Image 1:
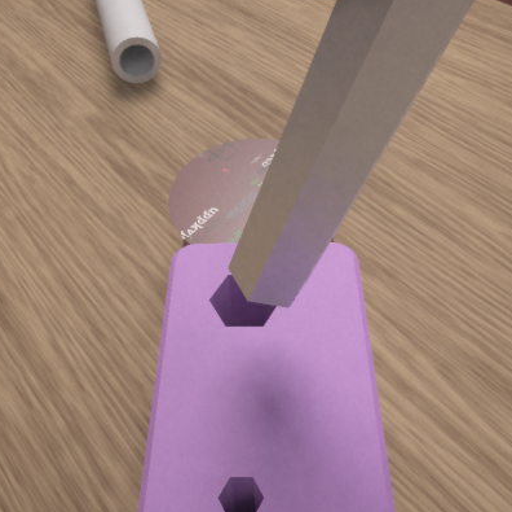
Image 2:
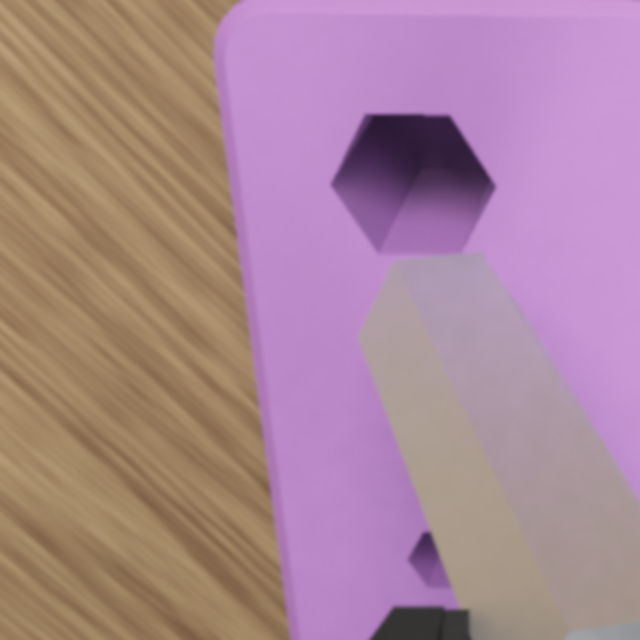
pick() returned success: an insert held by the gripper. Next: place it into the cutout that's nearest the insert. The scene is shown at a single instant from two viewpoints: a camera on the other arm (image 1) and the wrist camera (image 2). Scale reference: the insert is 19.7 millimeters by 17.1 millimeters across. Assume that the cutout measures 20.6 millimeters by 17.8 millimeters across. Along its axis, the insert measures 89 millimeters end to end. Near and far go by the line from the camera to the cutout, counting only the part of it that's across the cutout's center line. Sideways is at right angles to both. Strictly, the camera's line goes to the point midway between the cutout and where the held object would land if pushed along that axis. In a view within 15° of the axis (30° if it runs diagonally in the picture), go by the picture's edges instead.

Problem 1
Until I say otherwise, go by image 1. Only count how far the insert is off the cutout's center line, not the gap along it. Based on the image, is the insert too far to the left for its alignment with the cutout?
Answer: No
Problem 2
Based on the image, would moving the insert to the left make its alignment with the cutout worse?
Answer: No
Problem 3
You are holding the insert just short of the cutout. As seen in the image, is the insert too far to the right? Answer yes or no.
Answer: Yes
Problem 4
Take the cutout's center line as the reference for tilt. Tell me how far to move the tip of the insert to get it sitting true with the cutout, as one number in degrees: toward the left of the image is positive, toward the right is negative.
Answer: -18°
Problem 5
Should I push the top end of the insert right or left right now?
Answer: Left
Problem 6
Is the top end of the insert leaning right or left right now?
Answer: Right
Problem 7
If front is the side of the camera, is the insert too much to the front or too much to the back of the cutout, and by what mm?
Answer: Too much to the front, 9 mm.
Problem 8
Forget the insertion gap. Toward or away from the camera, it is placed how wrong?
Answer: Too much toward the camera
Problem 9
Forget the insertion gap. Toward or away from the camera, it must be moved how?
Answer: Away from the camera
